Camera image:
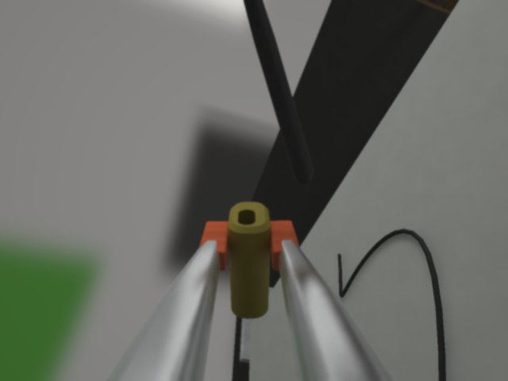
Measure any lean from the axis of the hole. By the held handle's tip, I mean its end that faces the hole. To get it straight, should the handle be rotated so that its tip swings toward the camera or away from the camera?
Away from the camera

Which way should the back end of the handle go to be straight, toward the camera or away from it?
Toward the camera, by 12°.

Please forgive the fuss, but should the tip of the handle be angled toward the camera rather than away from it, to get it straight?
No

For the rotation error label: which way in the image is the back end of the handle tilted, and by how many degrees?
Left, 19°

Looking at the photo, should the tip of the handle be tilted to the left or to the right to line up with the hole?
To the left.

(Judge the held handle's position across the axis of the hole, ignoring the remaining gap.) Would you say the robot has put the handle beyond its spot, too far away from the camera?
Yes

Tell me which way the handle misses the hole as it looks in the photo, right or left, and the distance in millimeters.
Right, 26.3 millimeters

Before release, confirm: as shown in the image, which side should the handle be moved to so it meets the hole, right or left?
Left

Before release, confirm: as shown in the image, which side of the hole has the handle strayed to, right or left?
Right
